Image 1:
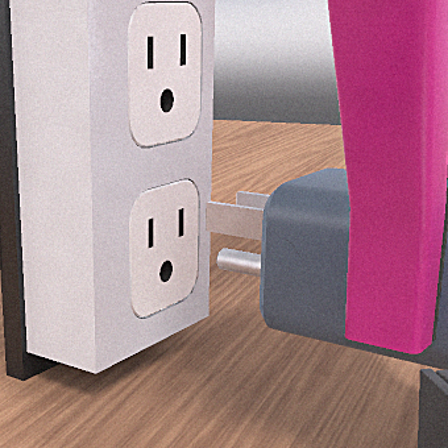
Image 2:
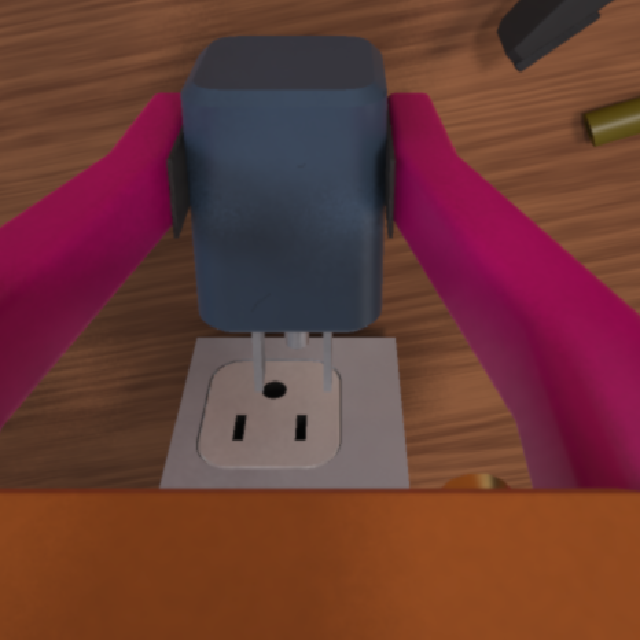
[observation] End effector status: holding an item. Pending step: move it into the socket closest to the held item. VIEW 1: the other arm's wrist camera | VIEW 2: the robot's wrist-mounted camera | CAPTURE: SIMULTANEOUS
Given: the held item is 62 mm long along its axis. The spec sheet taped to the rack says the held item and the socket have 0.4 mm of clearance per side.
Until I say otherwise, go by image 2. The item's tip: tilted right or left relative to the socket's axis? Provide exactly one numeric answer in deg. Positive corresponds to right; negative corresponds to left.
0
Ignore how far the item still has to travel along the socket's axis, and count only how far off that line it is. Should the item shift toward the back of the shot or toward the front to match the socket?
Toward the back
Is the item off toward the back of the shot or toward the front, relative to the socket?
Toward the front
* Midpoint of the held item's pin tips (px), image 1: [221, 232]
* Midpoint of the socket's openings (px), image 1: [166, 248]
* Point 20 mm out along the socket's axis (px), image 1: [237, 261]
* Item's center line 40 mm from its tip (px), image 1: [398, 262]
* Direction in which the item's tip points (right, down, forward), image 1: [-0.77, -0.18, 0.61]
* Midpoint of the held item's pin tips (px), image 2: [295, 363]
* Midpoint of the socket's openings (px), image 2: [272, 409]
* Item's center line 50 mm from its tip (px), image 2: [289, 128]
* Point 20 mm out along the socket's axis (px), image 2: [268, 333]
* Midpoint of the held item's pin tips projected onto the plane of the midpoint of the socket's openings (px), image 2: [297, 438]
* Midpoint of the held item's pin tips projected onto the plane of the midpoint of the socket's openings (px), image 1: [152, 221]
